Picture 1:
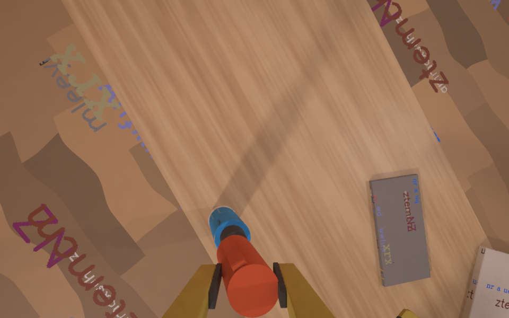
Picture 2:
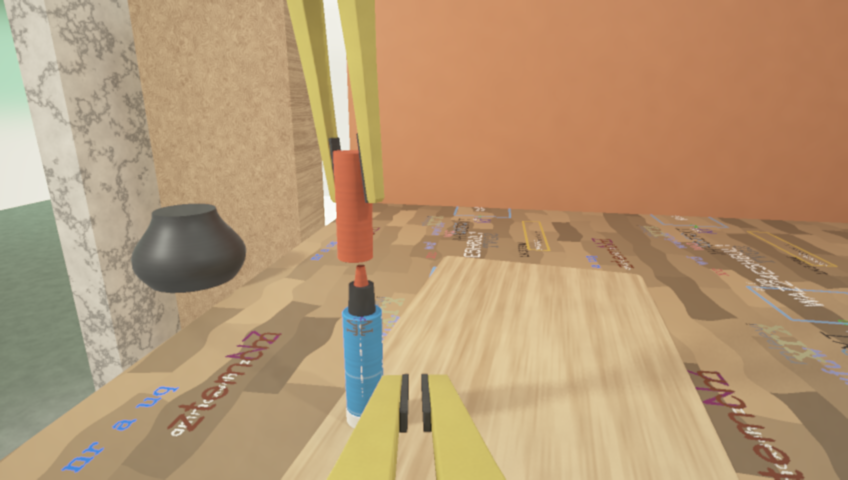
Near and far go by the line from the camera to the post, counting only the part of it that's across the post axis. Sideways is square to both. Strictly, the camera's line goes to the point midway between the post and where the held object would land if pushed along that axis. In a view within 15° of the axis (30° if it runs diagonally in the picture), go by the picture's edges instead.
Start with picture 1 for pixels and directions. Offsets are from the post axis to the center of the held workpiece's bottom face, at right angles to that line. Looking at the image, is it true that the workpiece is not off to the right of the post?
Yes

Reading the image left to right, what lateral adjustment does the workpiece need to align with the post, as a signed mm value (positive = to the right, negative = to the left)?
+2.7 mm
